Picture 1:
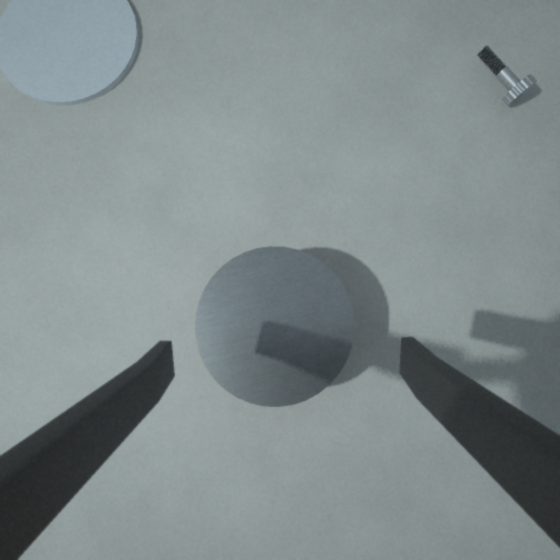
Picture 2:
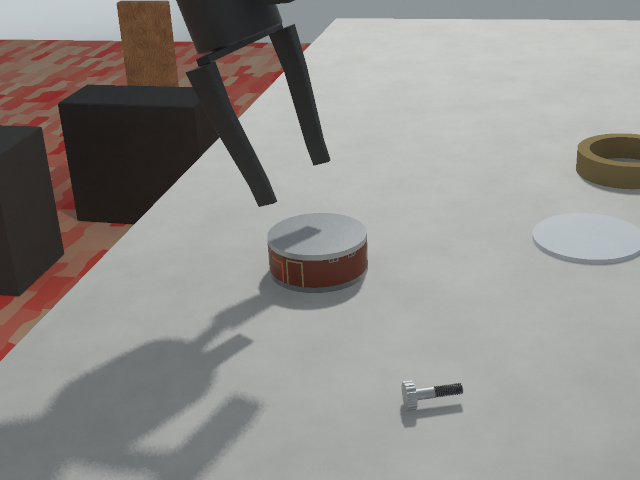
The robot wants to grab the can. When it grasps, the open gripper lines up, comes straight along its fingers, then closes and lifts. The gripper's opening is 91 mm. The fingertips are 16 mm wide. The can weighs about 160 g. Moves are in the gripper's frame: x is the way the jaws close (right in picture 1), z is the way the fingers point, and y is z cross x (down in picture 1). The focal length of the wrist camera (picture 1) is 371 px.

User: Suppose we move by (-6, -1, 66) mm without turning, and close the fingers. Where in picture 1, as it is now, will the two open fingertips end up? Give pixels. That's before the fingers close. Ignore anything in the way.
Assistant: (195, 308) and (353, 306)

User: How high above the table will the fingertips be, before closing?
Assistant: 20 mm

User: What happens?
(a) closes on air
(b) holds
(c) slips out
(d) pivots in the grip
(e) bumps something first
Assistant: b

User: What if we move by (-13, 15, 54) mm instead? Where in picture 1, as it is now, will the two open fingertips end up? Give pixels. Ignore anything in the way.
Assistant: (181, 343) and (345, 340)

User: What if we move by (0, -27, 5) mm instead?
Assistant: (171, 292) and (399, 288)
